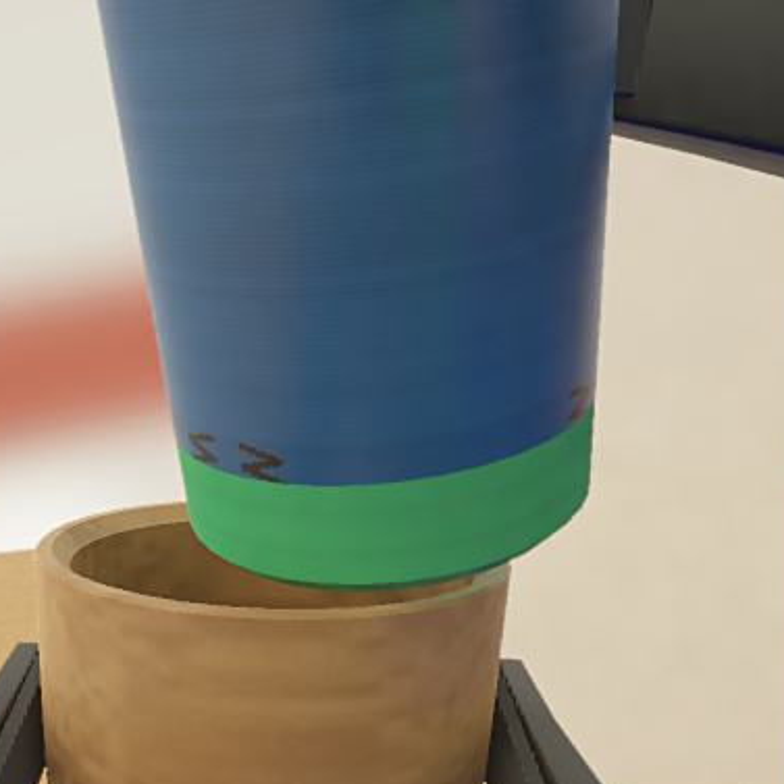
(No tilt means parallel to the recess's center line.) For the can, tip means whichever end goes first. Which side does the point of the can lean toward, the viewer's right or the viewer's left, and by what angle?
The viewer's right, 8°
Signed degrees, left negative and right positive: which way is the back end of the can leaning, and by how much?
-8°
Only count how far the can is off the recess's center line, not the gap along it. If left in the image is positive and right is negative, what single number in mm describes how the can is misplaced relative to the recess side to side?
-12.7 mm
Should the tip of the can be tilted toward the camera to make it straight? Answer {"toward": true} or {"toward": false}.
{"toward": true}
